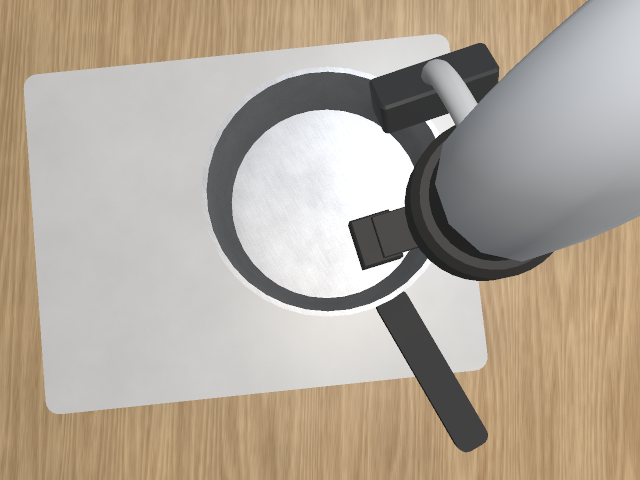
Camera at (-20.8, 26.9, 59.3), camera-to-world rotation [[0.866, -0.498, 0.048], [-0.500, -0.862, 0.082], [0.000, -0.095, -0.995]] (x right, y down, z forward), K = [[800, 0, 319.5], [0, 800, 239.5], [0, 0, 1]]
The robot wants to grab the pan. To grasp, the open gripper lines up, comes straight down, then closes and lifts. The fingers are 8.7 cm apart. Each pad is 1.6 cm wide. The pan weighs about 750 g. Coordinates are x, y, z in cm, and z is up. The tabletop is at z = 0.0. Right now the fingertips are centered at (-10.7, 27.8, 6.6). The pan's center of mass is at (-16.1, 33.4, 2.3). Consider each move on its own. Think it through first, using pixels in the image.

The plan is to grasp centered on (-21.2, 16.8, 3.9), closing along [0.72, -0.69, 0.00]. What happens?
Open fingertips: (326, 434) and (451, 464)
Their height above the table: 3.9 cm
Way in: clear.
Between the pads: nothing. They close 0.5 cm to the side of it.
Answer: The fingers miss it, and close on air.

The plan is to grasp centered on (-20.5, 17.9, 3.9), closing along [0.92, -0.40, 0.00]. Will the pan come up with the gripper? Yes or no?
Open fingertips: (326, 437) and (453, 422)
Their height above the table: 3.9 cm
Way in: a finger hits the pan at (476, 428).
Answer: No
